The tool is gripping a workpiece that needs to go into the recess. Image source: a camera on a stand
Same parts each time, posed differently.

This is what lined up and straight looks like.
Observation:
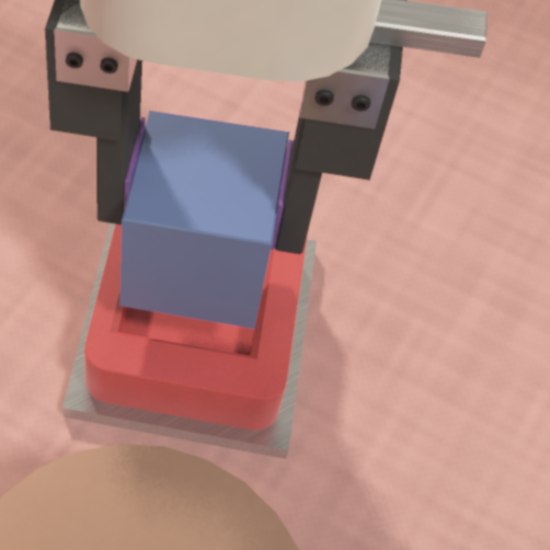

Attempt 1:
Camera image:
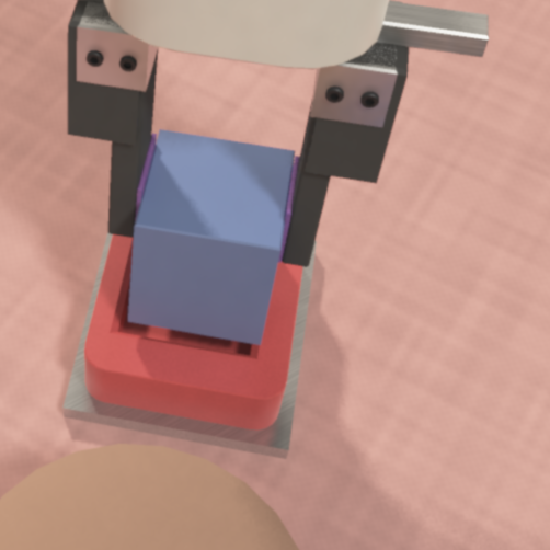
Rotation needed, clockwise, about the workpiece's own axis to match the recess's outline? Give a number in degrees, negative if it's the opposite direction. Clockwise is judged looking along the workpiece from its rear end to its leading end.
0
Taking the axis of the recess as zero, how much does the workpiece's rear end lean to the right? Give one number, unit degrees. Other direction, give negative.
0
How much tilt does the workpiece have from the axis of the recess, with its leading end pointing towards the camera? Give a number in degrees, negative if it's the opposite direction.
7
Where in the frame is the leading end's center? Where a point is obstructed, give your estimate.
(203, 284)

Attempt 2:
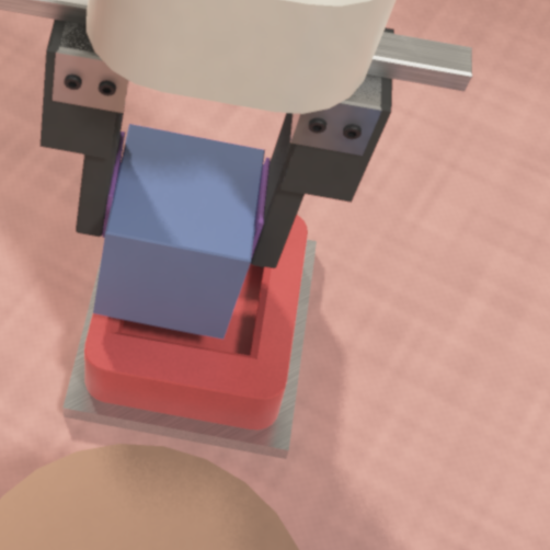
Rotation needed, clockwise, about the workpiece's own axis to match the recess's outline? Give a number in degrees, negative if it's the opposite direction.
2
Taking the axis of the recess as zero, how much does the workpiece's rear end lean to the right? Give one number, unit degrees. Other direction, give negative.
5
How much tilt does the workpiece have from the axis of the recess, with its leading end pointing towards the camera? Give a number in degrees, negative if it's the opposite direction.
-1
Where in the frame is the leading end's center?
(167, 272)

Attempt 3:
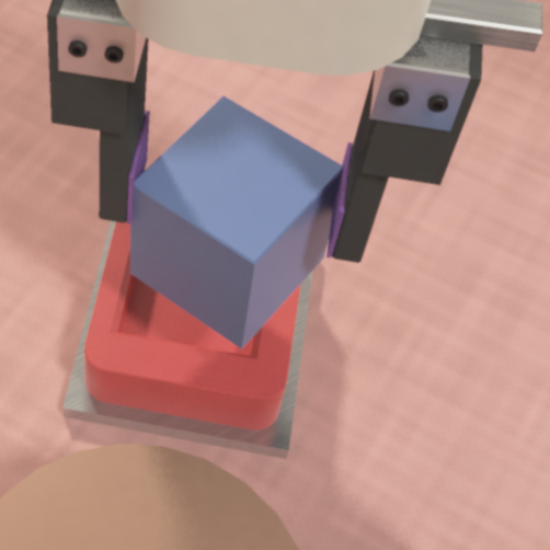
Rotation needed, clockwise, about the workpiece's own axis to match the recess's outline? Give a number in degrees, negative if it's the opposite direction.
-29
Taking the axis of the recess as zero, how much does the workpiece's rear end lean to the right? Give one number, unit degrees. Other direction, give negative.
-1
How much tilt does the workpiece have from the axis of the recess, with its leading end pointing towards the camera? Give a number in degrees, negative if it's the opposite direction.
-1
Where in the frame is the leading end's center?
(227, 266)

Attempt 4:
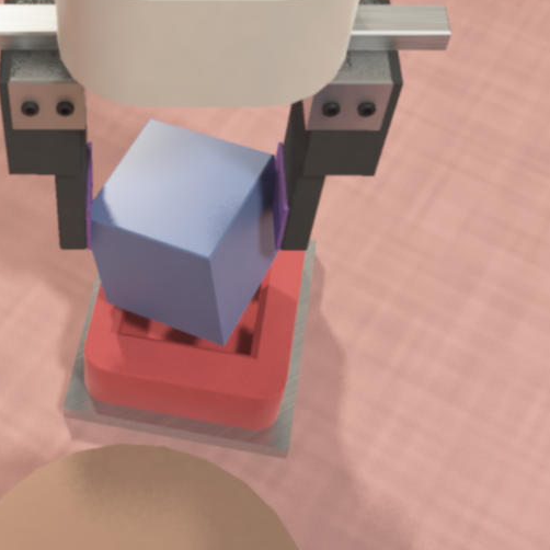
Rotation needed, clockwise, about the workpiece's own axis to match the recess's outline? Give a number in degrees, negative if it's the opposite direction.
-18
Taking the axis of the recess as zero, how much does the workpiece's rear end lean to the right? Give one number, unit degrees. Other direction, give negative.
-10
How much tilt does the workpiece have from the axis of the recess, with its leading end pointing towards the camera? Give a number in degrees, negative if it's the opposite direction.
1
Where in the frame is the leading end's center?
(194, 275)

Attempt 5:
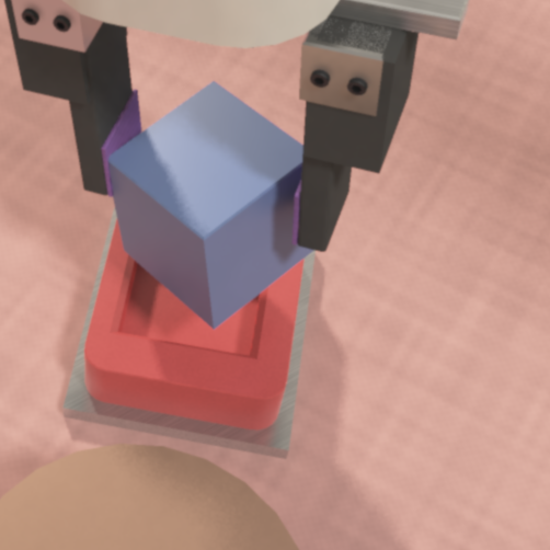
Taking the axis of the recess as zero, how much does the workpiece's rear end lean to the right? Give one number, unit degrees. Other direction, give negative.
-8
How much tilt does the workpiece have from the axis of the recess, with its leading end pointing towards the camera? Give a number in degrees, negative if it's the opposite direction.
0
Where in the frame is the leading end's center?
(218, 251)

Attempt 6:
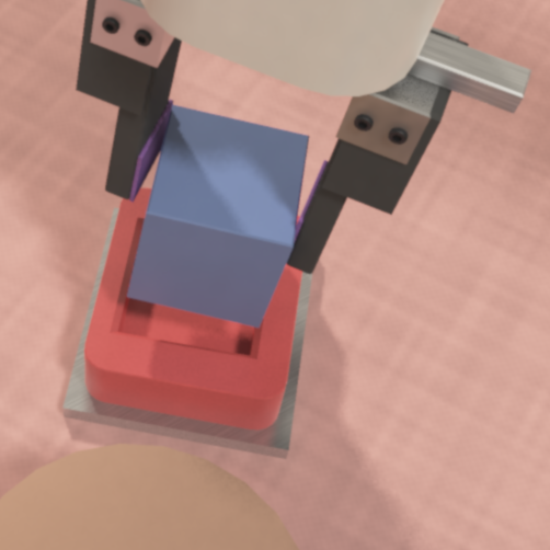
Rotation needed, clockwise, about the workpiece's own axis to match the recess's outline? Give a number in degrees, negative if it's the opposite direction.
0
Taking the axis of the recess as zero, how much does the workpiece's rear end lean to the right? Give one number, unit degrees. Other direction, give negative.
6
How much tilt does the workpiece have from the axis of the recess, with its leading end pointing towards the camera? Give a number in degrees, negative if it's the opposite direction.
0
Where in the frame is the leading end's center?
(203, 259)
